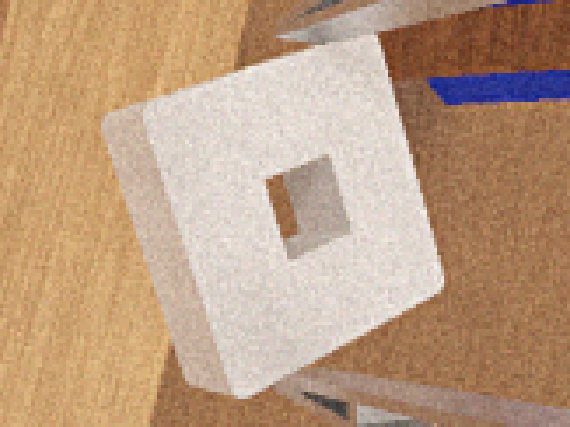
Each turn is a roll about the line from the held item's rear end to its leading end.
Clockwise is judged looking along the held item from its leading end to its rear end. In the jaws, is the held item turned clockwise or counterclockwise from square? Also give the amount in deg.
Clockwise, 21 degrees

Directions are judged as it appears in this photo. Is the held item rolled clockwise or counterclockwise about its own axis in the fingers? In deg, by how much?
Counterclockwise, 21 degrees

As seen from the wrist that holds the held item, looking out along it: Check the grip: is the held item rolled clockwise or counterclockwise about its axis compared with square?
Counterclockwise
